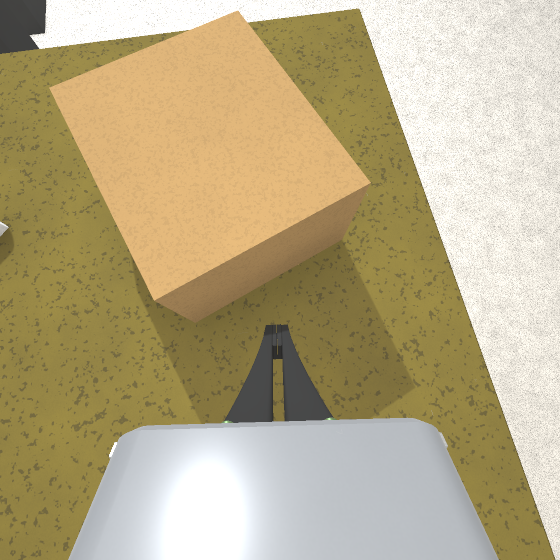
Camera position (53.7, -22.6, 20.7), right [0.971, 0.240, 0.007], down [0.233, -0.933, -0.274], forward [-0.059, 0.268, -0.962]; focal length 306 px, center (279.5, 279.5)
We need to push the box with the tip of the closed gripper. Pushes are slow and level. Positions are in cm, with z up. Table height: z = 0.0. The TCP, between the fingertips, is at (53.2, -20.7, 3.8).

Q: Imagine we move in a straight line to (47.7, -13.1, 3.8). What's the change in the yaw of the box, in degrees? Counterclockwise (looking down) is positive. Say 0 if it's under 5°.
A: 0

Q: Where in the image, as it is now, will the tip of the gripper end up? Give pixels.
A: (221, 191)

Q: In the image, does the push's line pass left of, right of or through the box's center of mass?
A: Through it
